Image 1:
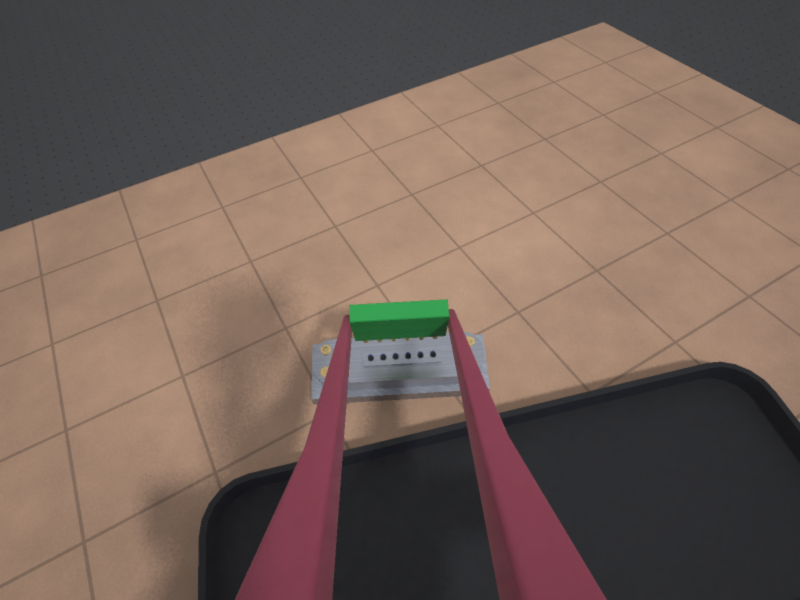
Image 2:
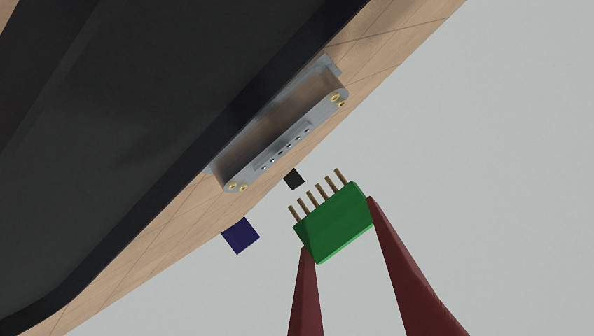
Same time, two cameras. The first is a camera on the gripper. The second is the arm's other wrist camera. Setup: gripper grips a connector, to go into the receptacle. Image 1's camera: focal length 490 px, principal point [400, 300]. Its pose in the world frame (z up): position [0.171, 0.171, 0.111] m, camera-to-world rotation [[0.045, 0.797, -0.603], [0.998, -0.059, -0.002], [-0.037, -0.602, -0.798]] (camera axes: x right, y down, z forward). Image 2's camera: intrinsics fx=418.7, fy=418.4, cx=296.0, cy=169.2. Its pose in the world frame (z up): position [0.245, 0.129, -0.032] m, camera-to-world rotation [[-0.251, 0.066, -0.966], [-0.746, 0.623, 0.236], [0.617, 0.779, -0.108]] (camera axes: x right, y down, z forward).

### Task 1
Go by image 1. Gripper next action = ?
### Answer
It's lined up and straight, so push it straight in.
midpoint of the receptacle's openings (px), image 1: [401, 355]
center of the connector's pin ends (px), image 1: [400, 338]
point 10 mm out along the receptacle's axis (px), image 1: [401, 348]
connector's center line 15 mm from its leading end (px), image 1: [399, 324]
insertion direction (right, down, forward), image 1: [0.03, 0.40, 0.92]
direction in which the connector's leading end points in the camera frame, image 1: [0.02, 0.40, 0.92]
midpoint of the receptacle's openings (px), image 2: [284, 149]
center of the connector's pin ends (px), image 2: [312, 188]
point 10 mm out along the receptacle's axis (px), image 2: [297, 167]
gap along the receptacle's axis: 21.4 mm
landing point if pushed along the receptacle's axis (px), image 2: [285, 149]
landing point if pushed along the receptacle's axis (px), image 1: [401, 355]
